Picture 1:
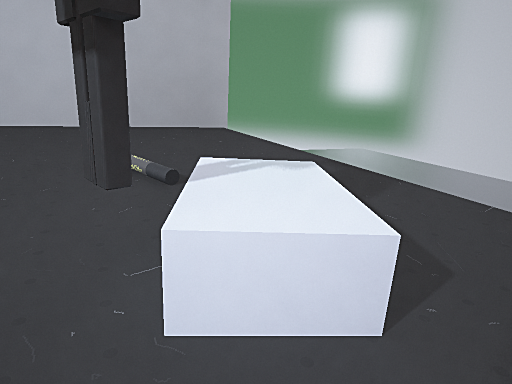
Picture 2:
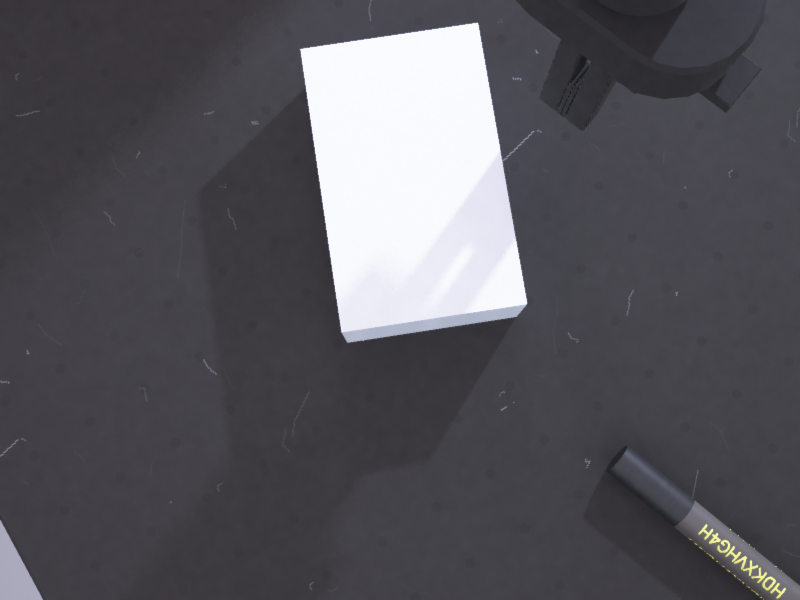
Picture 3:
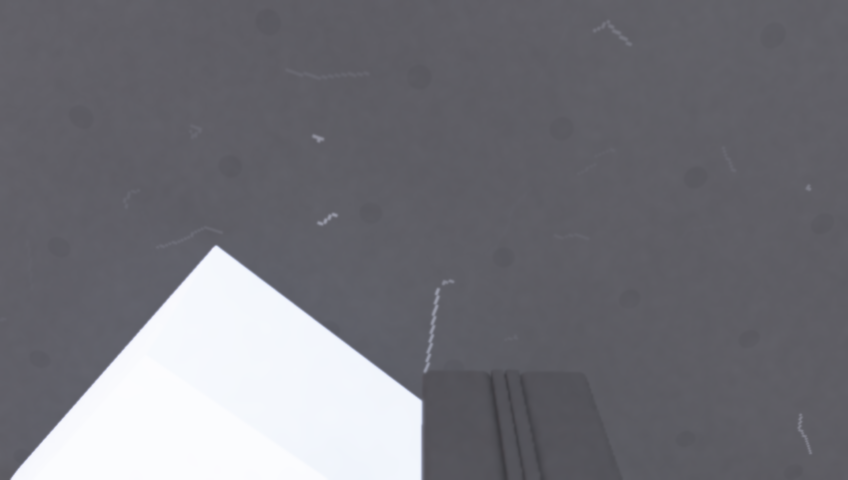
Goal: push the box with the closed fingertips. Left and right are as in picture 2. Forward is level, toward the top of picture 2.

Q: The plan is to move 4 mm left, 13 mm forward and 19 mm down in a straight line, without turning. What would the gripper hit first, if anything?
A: Nothing
